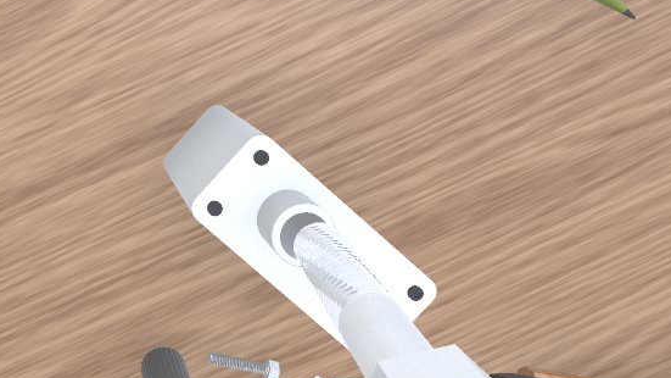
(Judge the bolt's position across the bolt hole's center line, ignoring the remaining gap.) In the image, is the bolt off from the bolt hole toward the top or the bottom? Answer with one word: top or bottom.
top
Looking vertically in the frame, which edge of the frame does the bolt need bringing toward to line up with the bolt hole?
The bottom edge
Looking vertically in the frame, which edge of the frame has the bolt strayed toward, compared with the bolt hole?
The top edge
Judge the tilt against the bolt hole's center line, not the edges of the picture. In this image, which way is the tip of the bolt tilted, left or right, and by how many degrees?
Right, 7 degrees
